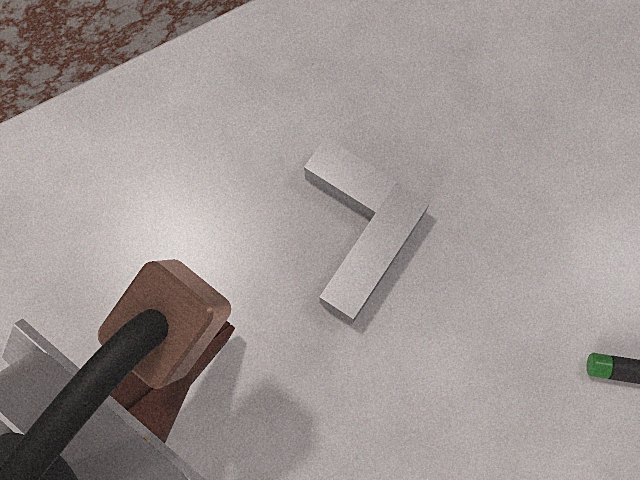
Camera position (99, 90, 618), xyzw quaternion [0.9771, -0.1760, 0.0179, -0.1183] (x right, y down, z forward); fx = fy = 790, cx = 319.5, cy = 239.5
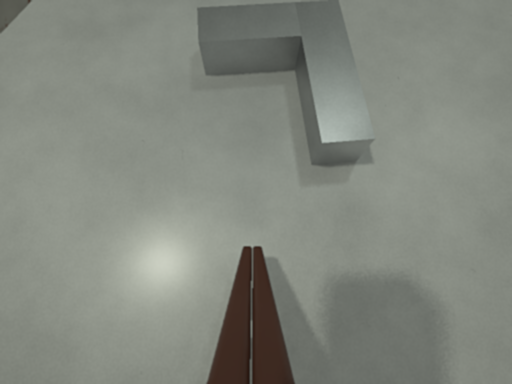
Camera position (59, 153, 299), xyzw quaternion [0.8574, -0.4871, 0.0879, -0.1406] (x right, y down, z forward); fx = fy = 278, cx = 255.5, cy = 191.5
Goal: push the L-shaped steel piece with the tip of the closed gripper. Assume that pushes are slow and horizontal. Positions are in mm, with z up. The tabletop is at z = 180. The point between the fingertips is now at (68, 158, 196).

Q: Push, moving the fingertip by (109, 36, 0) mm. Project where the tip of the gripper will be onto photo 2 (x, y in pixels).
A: (303, 27)

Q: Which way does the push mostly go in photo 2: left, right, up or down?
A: up

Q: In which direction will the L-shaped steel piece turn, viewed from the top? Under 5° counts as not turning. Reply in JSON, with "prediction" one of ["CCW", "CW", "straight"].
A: {"prediction": "straight"}
